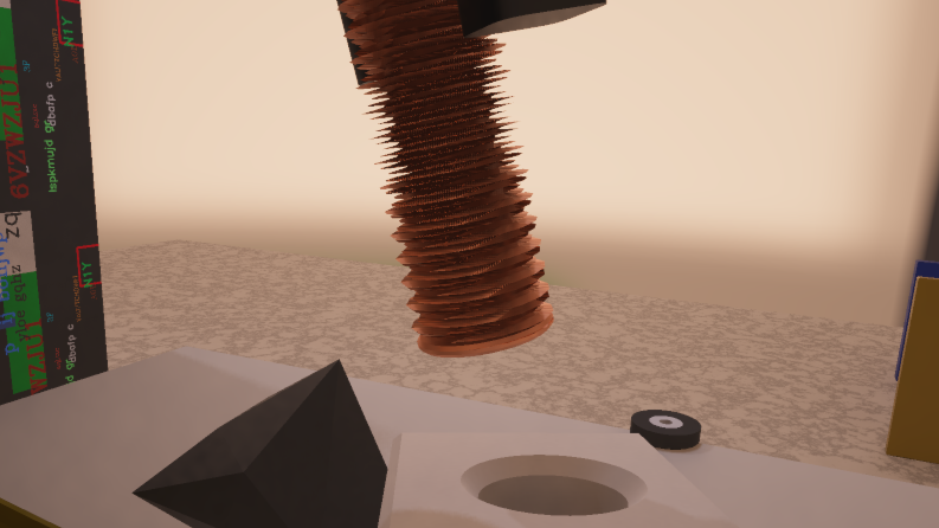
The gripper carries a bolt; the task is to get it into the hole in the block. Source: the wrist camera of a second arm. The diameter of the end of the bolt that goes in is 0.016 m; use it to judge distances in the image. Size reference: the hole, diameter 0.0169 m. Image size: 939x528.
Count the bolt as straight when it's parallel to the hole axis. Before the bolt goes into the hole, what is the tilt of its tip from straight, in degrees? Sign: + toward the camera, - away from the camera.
-9.8°
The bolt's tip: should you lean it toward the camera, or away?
toward
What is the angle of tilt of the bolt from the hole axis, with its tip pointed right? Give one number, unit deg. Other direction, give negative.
+11.8
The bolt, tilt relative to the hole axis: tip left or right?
right
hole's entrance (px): (553, 481)
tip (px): (486, 334)
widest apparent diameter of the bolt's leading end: 130 px
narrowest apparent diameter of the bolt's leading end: 36 px
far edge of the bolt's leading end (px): (487, 316)
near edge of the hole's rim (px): (556, 508)
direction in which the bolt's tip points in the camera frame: [0.20, 0.95, 0.25]
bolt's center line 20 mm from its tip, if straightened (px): (490, 151)
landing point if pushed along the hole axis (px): (483, 478)
